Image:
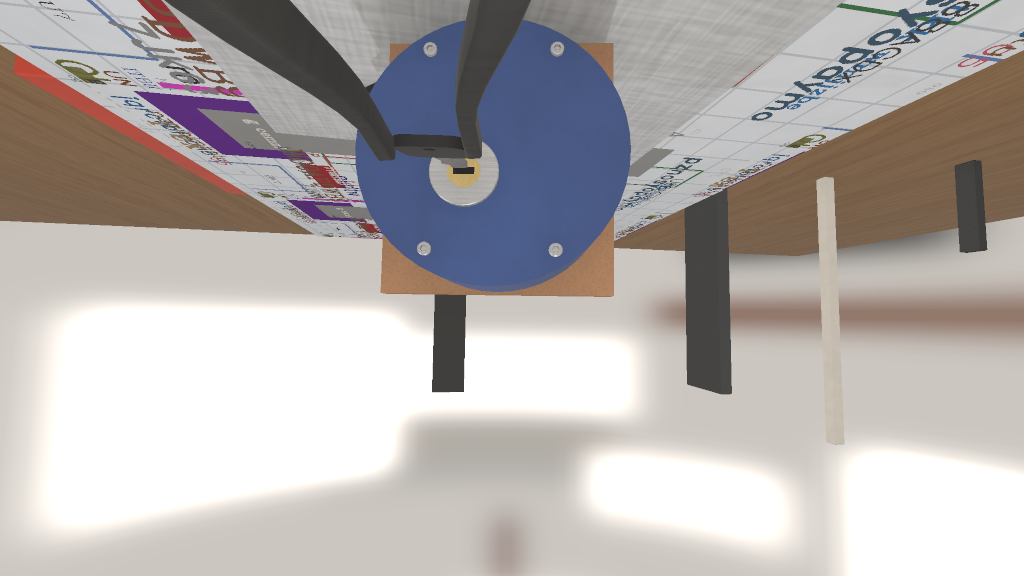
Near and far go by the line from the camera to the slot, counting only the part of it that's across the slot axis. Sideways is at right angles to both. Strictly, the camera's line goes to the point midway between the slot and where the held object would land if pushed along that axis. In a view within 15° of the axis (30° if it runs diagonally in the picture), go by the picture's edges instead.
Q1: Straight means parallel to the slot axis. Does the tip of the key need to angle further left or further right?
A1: Further left
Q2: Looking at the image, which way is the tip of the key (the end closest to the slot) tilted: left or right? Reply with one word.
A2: right
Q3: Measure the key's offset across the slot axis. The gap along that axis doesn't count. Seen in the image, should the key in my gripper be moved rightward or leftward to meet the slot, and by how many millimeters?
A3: Rightward, 1 mm
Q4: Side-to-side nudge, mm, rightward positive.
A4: 1 mm
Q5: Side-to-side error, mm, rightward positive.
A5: -1 mm
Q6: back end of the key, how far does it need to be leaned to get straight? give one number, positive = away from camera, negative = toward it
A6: +13°
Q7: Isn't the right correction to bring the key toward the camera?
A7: Yes
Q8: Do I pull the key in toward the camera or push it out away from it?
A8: Pull it in toward the camera, 3 mm.
